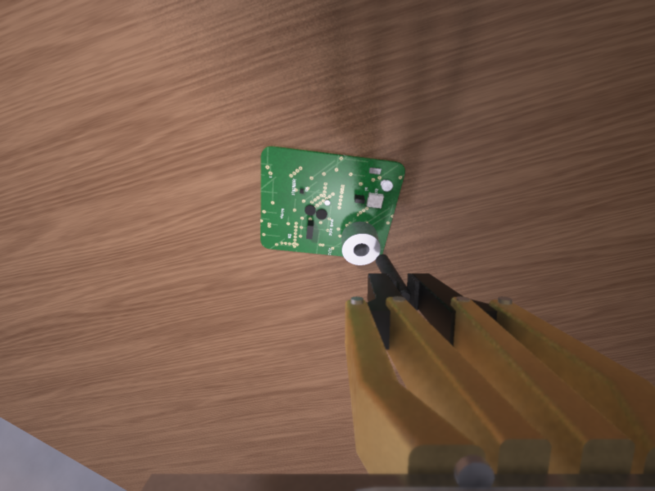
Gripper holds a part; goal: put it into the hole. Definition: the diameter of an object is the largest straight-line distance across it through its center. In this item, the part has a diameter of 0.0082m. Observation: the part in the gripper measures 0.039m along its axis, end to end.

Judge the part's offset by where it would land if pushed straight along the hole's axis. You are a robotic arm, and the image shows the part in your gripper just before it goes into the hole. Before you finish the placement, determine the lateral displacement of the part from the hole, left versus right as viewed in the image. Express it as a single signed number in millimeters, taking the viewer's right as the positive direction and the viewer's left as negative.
+10.9 mm
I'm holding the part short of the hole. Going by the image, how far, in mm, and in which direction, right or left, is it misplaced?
10.9 mm, right
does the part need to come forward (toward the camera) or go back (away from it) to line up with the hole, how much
forward, 5.0 mm
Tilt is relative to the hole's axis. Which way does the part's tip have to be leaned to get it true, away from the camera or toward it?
Toward
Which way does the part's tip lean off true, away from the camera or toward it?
Away
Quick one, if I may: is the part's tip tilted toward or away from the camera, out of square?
Away
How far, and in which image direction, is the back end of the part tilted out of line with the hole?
9° to the right
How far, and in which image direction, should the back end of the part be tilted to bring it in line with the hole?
9° to the left
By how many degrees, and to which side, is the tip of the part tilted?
9° to the left
